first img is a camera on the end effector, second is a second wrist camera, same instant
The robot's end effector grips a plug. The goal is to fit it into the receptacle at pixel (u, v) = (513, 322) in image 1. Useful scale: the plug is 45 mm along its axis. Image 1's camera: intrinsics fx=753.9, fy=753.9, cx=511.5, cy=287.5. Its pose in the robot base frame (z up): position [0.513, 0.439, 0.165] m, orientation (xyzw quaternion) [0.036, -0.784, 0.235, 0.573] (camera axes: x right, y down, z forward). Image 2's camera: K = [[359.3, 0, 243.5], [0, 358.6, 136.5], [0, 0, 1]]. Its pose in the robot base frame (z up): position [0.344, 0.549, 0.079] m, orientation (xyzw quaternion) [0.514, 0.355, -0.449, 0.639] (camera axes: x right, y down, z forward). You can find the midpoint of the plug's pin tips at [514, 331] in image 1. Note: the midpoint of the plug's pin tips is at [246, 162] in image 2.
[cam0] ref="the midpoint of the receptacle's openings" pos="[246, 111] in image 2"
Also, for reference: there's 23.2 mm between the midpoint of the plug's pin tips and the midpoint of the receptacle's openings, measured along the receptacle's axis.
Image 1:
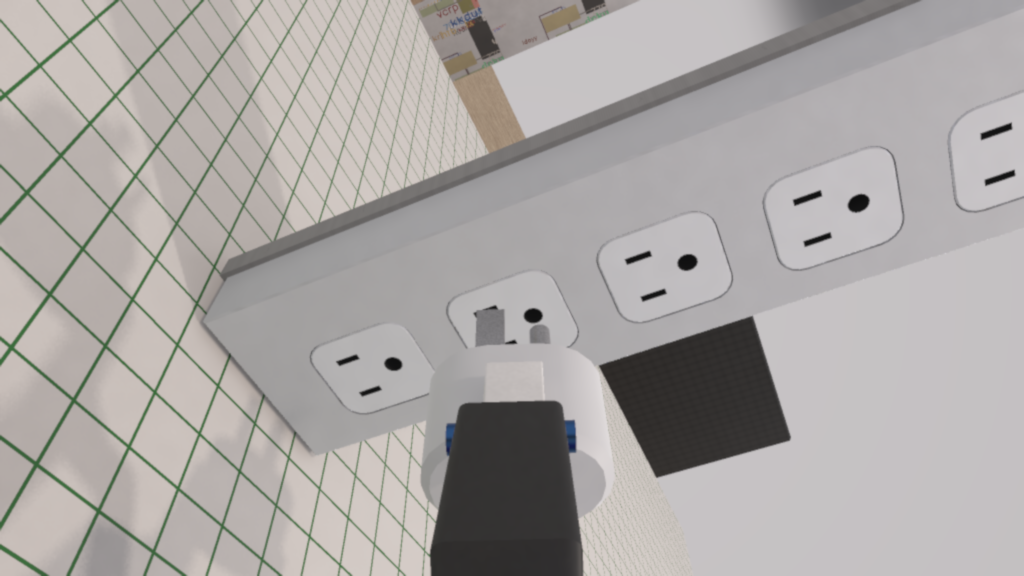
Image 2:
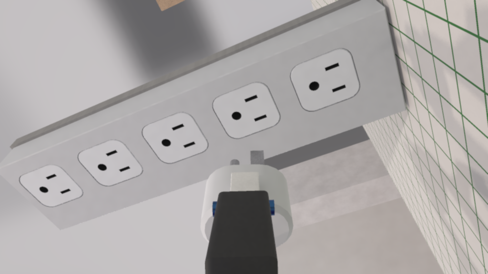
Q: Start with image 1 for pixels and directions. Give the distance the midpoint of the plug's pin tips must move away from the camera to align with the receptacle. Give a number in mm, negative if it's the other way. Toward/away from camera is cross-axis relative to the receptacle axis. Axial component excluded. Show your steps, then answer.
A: Image 1: tip at [514, 331], receptacle at [513, 322]
Image 2: tip at [246, 162], receptacle at [246, 111]
Let g be the gap along the axis, d the offset away from image 1's camera, and s the offset to the right in image 1
s ≈ 0.3 mm
In image 1 it looks 2.1 mm out along the axis: 0.61 g + 0.79 d = 2.1
In image 2 it looks 24.7 mm out along the axis: 0.51 g - 0.86 d - 0.03 s = 24.7
Solving: g = 23.0 mm, d = -15.1 mm
=> 15.1
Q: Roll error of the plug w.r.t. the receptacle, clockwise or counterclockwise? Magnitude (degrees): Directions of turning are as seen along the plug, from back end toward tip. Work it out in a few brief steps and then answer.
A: Across its tip, its midline runs from [479, 333] to [549, 330]
Matched to the receptacle, that would run from [482, 342] to [546, 320]
So it's rolled about 22° clockwise
=> 22 degrees clockwise
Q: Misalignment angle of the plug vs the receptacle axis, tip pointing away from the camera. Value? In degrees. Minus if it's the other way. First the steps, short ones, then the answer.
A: If it were straight, the plug would be seen about 38° from end-on
It's seen about 40° from end-on
Its back end leans 40 - 38 = 2° away from the camera, so its tip points toward the camera
=> -2
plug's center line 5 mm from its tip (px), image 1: [514, 345]
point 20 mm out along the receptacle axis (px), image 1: [512, 371]
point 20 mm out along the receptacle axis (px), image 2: [247, 133]
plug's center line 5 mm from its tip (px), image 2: [246, 168]
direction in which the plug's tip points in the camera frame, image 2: [0.01, -0.54, 0.84]
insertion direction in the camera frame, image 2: [-0.01, -0.57, 0.82]
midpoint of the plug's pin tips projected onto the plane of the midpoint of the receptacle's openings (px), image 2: [246, 135]
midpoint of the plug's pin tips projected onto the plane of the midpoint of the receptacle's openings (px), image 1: [514, 276]
